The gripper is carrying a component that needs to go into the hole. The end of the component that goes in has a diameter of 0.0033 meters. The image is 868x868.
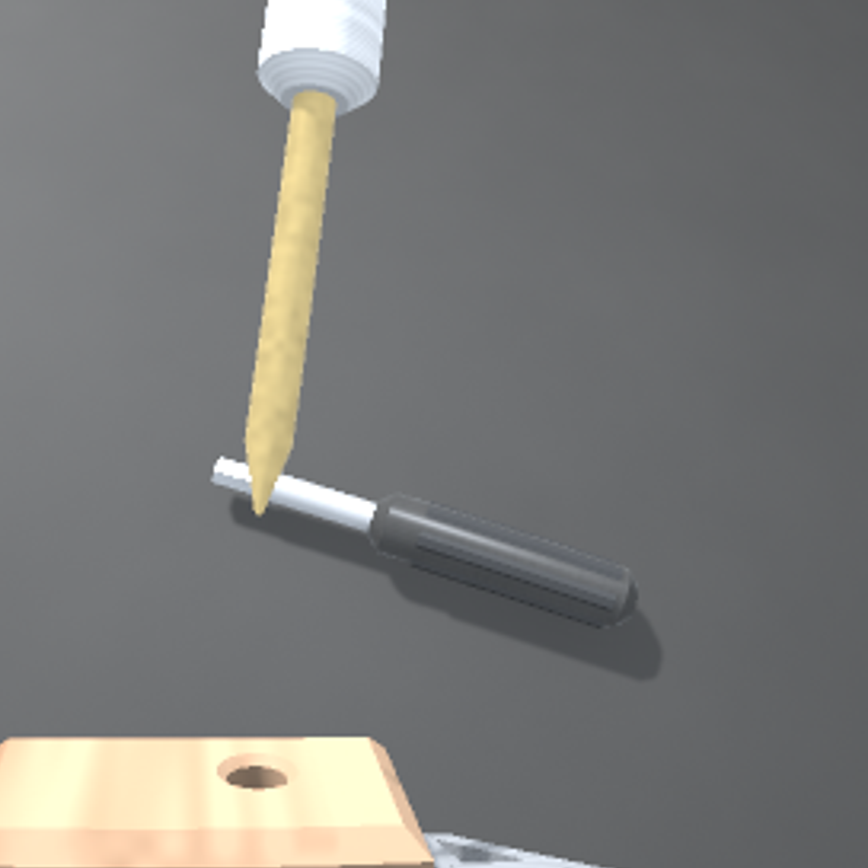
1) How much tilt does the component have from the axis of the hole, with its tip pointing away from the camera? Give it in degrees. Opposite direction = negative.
-19

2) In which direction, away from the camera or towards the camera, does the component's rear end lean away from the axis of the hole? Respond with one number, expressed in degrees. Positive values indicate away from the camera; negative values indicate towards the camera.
19

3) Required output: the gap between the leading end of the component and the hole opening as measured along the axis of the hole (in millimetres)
18.3 mm

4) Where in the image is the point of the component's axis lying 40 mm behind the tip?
[325, 13]

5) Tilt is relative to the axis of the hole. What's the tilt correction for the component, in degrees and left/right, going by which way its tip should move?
7° right

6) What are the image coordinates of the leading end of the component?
[258, 514]

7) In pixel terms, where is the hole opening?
[257, 770]

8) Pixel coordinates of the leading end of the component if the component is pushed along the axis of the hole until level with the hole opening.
[253, 762]
